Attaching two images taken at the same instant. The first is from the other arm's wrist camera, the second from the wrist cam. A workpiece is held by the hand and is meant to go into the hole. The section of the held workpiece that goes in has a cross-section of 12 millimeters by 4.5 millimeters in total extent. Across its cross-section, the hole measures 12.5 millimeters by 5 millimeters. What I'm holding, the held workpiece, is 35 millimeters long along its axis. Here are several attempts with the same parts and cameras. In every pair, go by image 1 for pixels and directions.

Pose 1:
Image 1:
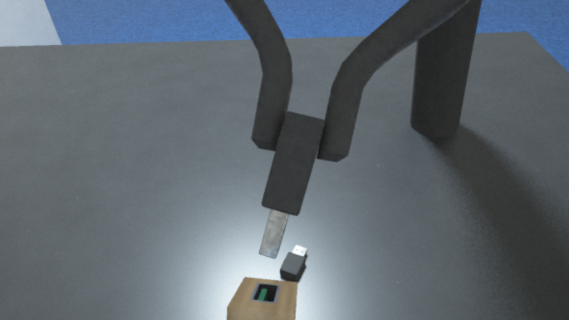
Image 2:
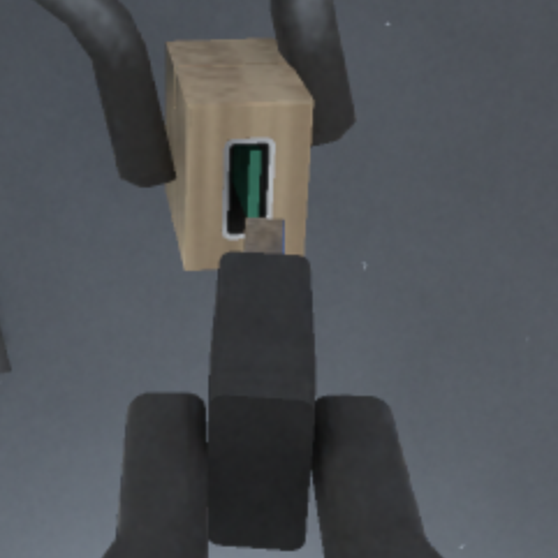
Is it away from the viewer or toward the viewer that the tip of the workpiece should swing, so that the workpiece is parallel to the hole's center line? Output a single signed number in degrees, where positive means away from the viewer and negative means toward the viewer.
0
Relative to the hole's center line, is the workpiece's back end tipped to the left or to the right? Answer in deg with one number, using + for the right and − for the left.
+12
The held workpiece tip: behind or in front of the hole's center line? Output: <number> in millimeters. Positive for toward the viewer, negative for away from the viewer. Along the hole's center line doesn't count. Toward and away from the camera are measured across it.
-4.7
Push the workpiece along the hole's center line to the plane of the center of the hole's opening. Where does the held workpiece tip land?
x=267, y=286
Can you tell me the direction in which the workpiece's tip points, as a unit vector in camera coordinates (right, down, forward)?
[-0.25, 0.96, 0.15]

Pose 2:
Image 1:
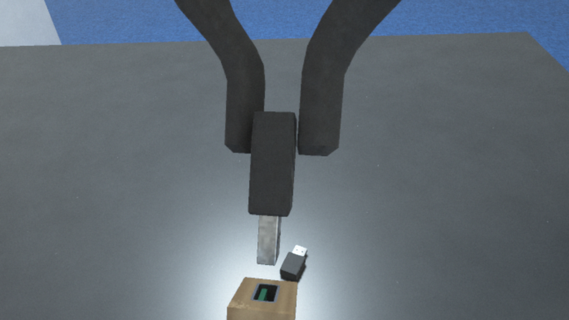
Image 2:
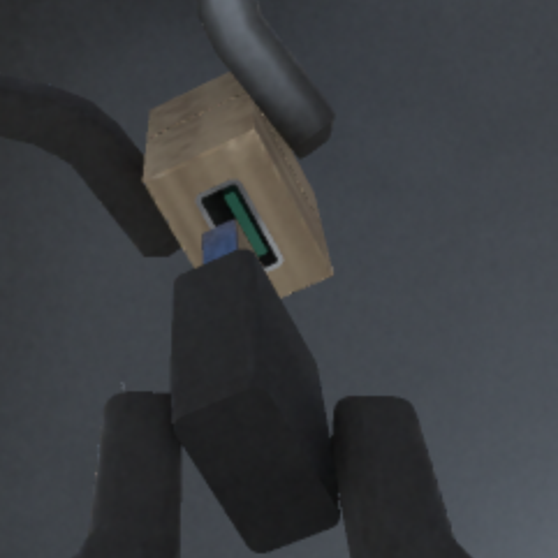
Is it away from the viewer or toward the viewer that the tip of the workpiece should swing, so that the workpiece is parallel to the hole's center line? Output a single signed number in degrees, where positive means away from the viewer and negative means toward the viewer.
0
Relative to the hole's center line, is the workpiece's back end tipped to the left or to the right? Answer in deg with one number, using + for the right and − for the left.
0
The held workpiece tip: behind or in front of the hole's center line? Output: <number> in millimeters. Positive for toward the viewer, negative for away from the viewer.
+0.2
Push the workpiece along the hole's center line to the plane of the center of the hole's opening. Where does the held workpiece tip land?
x=266, y=292
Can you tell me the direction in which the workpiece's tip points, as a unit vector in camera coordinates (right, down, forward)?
[-0.05, 0.99, 0.13]

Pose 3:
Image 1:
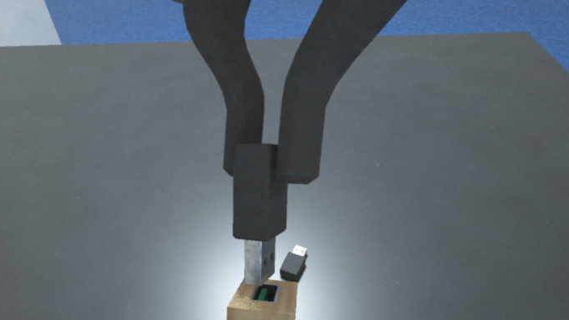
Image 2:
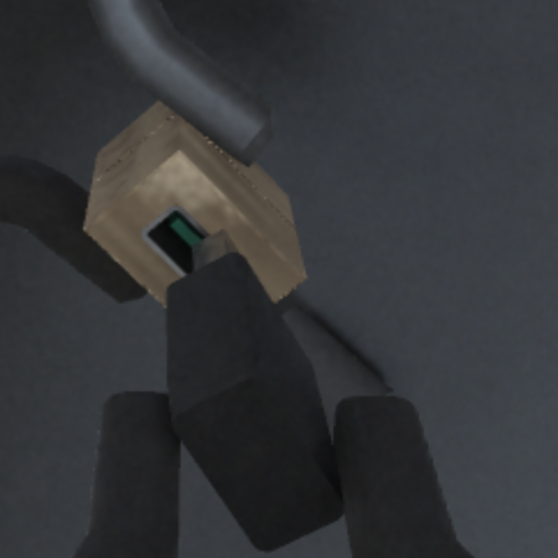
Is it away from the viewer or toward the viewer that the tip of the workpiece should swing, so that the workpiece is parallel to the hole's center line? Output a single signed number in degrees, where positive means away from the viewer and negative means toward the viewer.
0
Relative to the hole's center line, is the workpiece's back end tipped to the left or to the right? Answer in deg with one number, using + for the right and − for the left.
-2
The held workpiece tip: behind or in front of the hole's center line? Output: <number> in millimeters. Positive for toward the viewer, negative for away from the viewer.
-4.2
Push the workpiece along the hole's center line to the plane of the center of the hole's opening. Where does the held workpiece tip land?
x=259, y=286
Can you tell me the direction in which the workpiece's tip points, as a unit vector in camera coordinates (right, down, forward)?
[-0.01, 0.99, 0.13]

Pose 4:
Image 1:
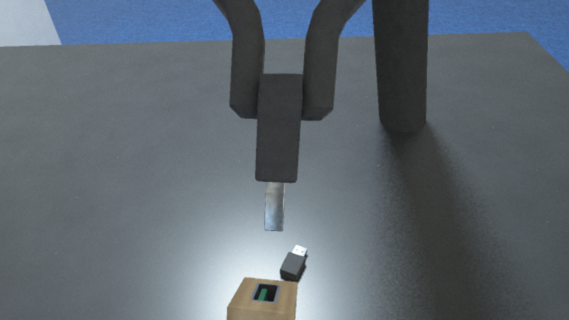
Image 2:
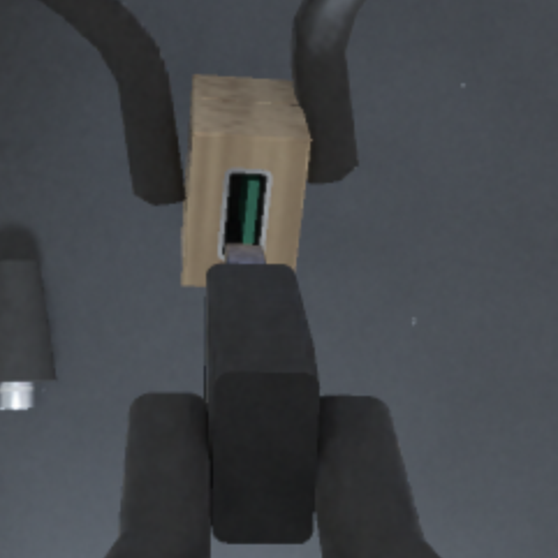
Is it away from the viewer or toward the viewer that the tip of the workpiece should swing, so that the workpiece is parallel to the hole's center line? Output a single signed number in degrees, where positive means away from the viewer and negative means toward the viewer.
-6
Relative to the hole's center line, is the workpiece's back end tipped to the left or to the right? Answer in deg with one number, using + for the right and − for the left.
-1
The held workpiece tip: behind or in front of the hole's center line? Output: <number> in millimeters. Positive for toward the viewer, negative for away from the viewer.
-1.3
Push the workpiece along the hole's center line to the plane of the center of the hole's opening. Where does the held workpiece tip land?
x=270, y=290
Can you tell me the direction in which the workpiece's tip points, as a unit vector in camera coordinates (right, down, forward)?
[-0.02, 0.97, 0.23]

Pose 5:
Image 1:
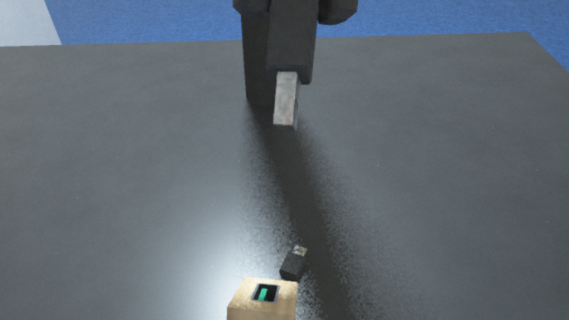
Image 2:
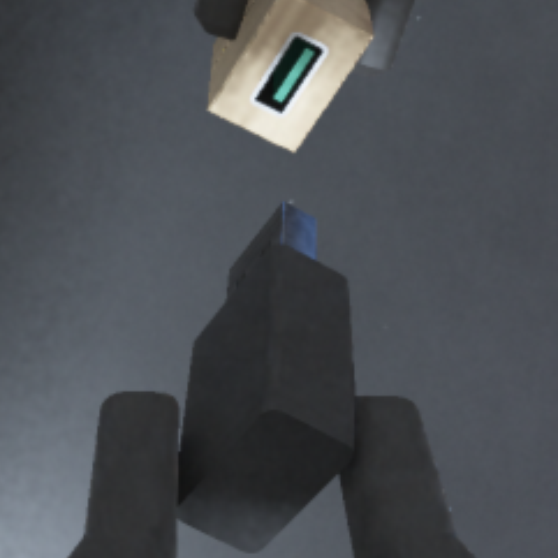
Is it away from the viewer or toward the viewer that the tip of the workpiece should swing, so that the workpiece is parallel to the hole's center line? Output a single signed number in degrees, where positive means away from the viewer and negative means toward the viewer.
+1
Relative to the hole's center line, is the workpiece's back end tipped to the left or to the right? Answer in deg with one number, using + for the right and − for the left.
+2
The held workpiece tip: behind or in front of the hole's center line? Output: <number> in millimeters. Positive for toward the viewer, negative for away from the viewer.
-1.7
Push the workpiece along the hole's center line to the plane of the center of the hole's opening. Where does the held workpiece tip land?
x=275, y=290
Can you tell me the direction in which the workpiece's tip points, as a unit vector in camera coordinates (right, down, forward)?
[-0.08, 0.99, 0.12]

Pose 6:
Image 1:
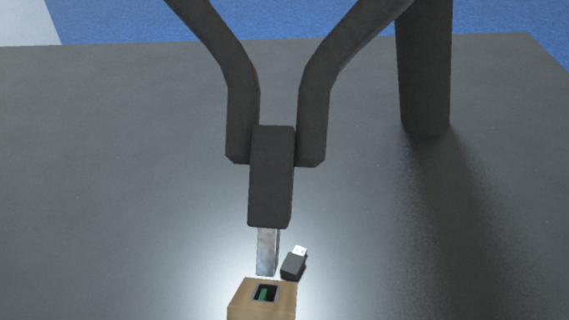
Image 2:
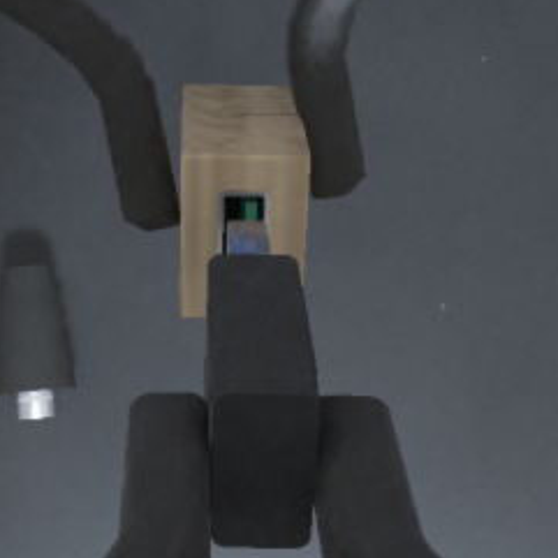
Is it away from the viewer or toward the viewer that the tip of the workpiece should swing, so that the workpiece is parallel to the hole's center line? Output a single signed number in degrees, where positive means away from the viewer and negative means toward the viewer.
0
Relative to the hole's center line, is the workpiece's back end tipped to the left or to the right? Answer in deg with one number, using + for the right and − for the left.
0
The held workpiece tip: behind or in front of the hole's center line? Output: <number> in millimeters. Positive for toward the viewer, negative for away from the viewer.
0.0
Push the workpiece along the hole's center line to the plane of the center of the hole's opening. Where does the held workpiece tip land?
x=266, y=292
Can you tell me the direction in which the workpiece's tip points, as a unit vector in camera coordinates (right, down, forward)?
[-0.05, 0.99, 0.13]
